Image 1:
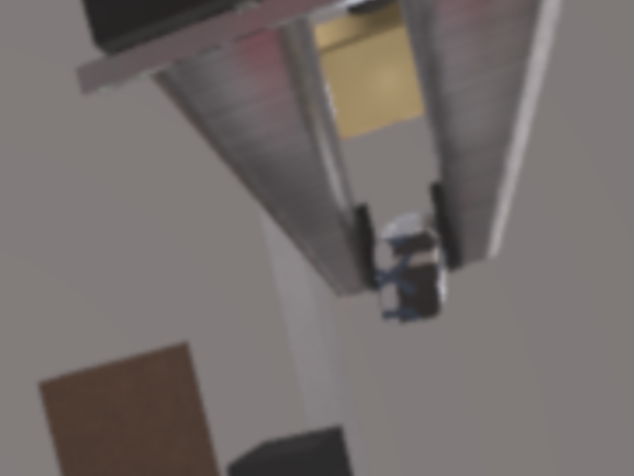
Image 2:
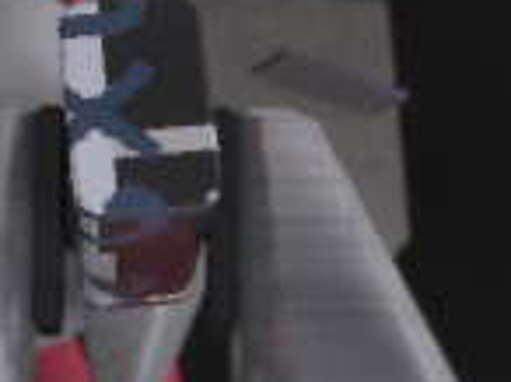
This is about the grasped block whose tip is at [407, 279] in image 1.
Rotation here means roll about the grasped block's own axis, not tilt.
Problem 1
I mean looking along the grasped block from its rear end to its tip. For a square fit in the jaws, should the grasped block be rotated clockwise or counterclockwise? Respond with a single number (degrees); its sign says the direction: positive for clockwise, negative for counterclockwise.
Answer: 6
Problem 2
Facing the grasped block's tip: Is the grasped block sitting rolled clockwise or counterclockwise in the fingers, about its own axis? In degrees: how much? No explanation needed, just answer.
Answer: 6 degrees clockwise
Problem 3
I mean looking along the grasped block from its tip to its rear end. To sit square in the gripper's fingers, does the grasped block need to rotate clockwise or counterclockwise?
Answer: Counterclockwise
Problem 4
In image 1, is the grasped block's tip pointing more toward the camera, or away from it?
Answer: Toward
